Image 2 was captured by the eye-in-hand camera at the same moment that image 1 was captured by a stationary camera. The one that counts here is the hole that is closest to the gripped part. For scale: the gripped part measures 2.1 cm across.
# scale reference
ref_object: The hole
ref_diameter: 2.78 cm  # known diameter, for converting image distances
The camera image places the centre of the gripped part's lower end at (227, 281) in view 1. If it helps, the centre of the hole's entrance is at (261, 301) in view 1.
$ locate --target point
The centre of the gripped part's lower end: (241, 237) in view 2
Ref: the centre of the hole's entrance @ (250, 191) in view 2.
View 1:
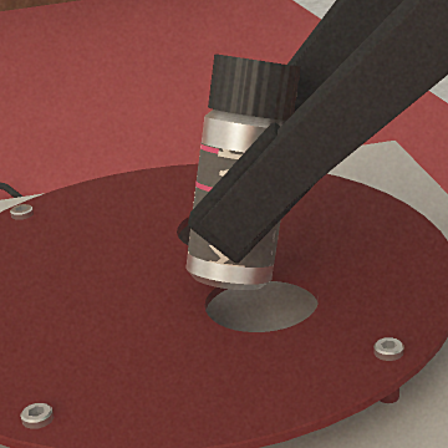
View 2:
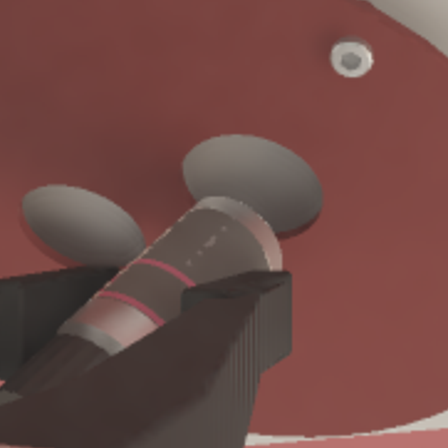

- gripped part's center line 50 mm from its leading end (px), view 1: (256, 69)
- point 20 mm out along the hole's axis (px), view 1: (256, 227)
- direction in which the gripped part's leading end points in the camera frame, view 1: [-0.14, 0.95, 0.28]
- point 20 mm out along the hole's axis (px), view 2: (224, 273)
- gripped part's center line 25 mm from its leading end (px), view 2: (159, 321)
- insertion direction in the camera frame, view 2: [0.16, -0.68, 0.71]
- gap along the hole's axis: 4.2 mm
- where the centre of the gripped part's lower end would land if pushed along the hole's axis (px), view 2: (245, 221)
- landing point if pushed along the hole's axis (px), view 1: (229, 295)
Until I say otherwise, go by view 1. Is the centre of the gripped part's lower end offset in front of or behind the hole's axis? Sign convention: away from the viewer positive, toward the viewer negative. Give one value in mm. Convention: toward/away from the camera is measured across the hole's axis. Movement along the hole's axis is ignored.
3.7
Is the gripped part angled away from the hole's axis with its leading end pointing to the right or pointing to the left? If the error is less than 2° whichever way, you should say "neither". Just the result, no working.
left
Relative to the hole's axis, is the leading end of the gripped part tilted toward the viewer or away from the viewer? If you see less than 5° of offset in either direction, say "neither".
toward
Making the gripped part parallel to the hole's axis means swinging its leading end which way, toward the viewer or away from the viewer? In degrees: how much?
away, 17°
